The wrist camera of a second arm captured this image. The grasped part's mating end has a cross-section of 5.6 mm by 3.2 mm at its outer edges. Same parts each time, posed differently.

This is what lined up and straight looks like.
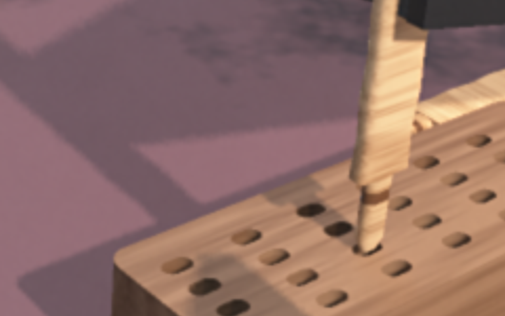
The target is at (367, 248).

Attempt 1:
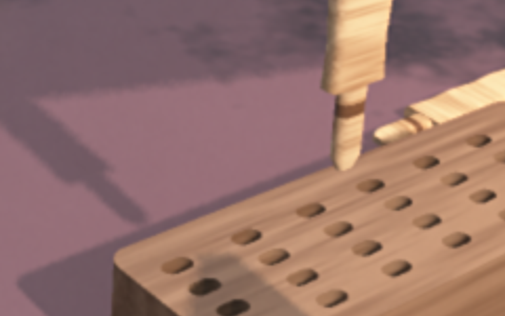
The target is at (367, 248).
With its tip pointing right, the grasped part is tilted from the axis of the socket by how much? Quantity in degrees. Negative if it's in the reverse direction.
2

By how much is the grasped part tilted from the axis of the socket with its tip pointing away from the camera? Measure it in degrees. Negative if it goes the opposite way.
-1

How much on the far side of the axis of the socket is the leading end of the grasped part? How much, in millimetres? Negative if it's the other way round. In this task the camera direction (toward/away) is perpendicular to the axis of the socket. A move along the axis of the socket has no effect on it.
-6.1
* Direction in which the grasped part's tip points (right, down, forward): [-0.07, 0.88, 0.47]

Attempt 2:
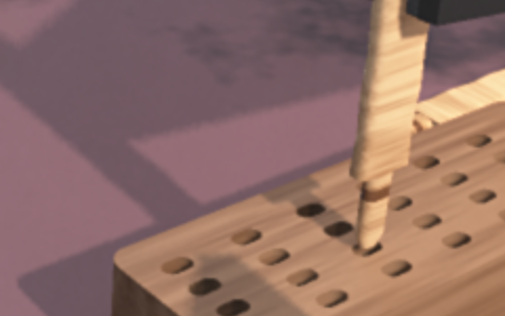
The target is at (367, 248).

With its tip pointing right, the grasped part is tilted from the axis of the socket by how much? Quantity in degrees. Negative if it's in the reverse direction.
0

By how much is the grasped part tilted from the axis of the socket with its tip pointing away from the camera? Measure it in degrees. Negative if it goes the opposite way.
0

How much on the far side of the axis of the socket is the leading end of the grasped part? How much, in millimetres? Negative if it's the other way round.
-0.1
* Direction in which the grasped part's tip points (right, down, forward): [-0.10, 0.86, 0.50]

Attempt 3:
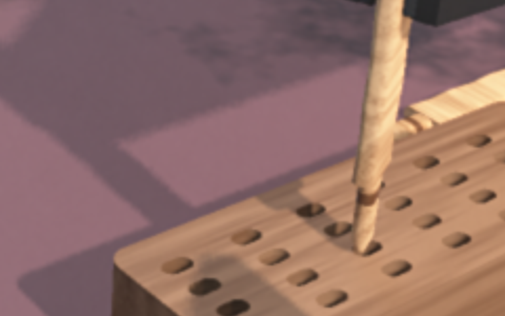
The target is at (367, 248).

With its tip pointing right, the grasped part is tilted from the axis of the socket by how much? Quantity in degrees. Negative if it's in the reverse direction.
0

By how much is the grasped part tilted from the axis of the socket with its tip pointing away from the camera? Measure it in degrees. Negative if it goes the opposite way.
0

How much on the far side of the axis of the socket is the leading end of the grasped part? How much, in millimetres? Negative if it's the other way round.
-1.5
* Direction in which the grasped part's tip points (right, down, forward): [-0.09, 0.86, 0.50]

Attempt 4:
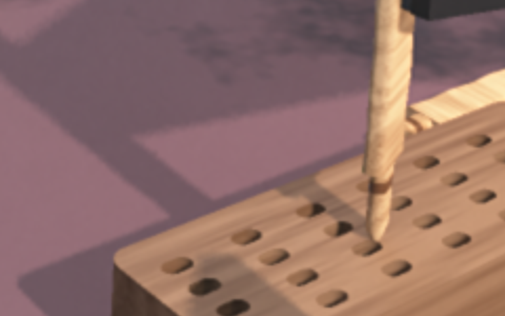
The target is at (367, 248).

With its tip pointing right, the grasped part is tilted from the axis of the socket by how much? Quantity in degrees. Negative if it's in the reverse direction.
3

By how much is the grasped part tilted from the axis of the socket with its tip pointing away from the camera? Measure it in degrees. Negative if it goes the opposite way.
0

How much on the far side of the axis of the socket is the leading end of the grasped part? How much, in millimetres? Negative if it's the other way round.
4.1
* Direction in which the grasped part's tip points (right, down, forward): [-0.04, 0.86, 0.50]

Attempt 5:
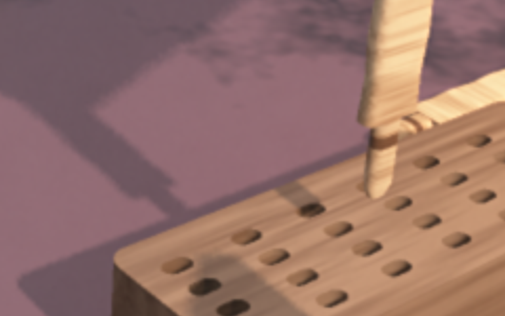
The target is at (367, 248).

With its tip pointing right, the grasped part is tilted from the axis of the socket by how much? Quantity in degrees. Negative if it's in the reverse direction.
0

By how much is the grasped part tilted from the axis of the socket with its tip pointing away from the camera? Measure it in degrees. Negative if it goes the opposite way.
0

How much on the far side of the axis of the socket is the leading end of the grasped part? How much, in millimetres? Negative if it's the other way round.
-0.2
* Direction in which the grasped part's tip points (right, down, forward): [-0.09, 0.87, 0.49]

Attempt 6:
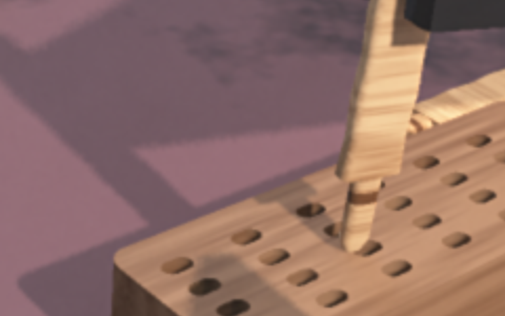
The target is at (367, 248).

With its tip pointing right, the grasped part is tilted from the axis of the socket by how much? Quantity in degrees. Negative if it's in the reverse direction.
-3

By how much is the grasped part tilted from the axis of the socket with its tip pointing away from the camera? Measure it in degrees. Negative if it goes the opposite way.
-1

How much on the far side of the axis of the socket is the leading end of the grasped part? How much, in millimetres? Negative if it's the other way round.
-1.1
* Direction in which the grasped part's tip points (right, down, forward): [-0.15, 0.86, 0.49]

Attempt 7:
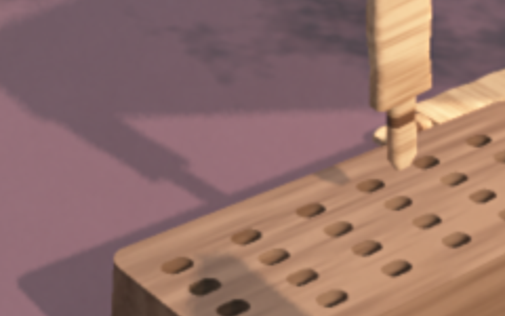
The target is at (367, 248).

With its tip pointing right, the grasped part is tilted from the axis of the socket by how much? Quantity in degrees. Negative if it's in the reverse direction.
8

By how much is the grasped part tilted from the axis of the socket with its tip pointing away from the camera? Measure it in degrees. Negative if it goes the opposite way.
10

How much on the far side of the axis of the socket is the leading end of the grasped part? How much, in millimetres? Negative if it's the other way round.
10.9
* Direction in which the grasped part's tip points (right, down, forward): [0.07, 0.78, 0.62]
